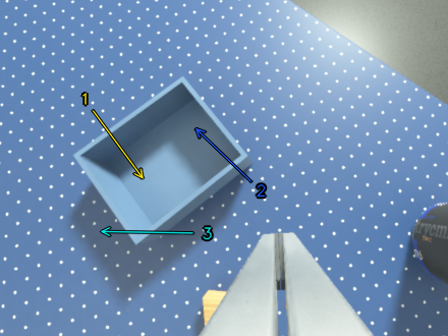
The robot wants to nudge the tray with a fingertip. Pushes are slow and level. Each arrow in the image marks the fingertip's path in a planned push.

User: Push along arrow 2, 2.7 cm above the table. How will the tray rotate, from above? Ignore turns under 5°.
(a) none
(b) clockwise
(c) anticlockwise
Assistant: c
